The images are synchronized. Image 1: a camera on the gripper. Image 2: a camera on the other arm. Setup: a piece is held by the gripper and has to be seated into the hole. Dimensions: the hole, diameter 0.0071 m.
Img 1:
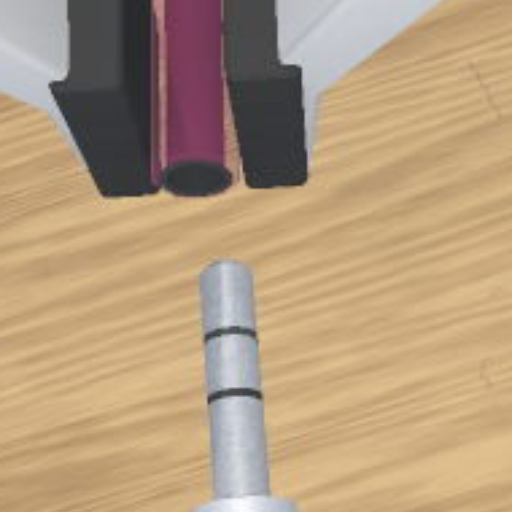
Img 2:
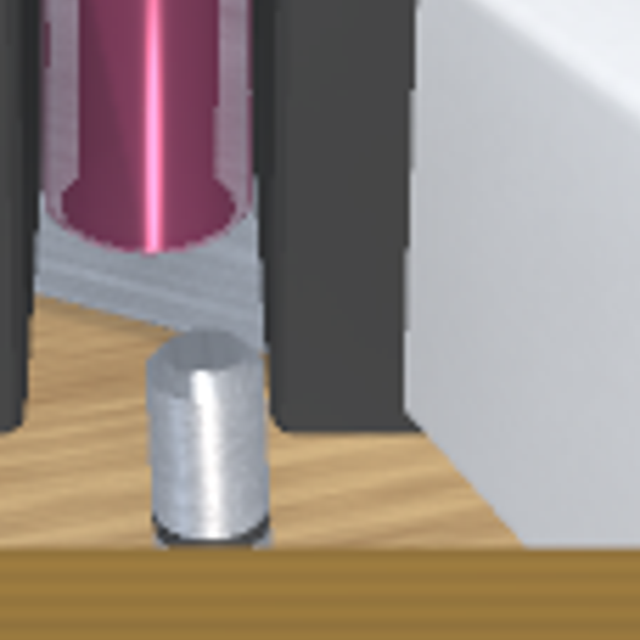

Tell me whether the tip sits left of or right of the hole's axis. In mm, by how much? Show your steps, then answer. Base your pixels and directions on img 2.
Tip at (203, 350), hole at (147, 202)
Gap along the axis ≈ 10.4 mm
Pushed straight in, it lands at (204, 172)
Its miss has a component of 56.7 px right
Scale that way ≈ 19.31 px/mm
Offset = 56.7 / 19.31 = 2.9 mm
So: 2.9 mm right
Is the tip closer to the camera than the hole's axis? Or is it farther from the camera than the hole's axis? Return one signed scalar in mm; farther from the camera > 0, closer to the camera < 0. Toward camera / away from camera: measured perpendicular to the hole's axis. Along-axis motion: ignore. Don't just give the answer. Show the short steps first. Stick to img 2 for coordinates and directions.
Img 2: tip at (203, 350), hole at (147, 202)
Img 1: tip at (225, 268), hole at (195, 178)
Let g be the gap along the axis, d the offset away from img 2's camera, and s the offset to the right in img 2
s ≈ 2.9 mm
In img 2 it looks 7.5 mm out along the axis: 0.87 g - 0.49 d + 0.01 s = 7.5
In img 1 it looks 10.5 mm out along the axis: 0.88 g + 0.48 d - 0.06 s = 10.5
Solving: g = 10.4 mm, d = 3.2 mm
So: 3.2
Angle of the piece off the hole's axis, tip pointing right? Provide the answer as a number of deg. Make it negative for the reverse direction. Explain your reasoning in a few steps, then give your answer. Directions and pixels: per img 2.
Tip at (203, 350)
10 mm back along its center line: (211, 519)
If it were straight, that would be at (202, 517)
The difference has a component of 8.9 px right
At about 18.52 px/mm, that's 8.9 / 18.52 = 0.5 mm
Its rear end leans asin(0.5 / 10) = 3° that way, so its tip points left
So: -3
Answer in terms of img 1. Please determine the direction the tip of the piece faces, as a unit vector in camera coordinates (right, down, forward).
[-0.07, -0.94, 0.33]
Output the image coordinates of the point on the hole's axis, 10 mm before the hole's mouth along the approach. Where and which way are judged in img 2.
(147, 378)
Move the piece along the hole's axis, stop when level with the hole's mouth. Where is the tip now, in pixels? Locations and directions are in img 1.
(223, 189)
